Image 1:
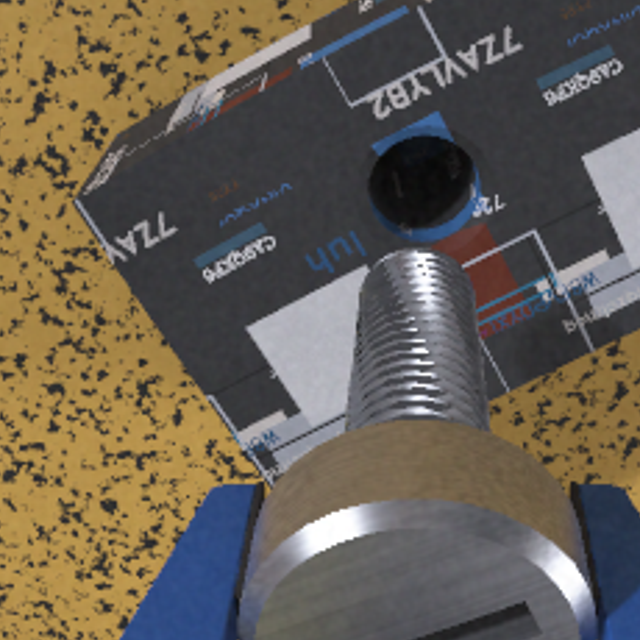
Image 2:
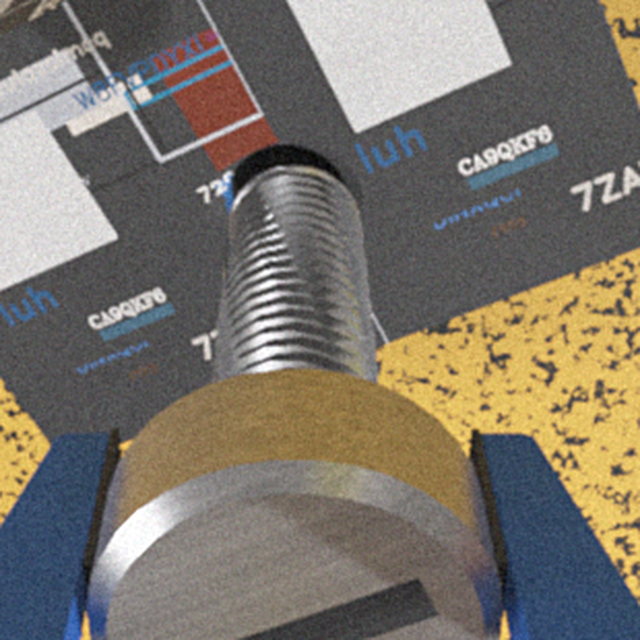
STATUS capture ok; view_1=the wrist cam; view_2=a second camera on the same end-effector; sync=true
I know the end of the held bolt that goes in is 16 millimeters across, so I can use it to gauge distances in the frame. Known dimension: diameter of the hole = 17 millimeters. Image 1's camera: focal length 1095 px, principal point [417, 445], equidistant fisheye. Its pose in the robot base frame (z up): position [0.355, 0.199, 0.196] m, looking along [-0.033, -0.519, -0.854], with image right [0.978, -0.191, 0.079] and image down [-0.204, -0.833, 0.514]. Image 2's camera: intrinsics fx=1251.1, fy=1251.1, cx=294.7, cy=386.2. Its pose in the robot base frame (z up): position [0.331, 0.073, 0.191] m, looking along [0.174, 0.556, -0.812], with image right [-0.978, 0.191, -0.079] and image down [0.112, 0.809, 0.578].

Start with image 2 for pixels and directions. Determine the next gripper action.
Tilt the held bolt's tail end 4° left and 3° to the far side, pivoting on its tip. Move the held bolt 1.4 mm left and 8.7 mm to the far side. Then slide it straight in.
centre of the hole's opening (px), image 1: [425, 193]
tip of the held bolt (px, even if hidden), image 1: [417, 297]
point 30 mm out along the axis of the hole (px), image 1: [445, 266]
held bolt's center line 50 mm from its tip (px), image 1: [417, 523]
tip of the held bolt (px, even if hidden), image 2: [295, 224]
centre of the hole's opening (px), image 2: [286, 208]
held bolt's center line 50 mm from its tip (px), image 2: [295, 485]
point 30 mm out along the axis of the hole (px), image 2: [264, 328]
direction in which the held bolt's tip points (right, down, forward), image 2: [0.00, -0.55, 0.84]
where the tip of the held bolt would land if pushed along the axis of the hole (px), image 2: [307, 152]
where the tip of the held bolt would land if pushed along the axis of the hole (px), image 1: [406, 245]
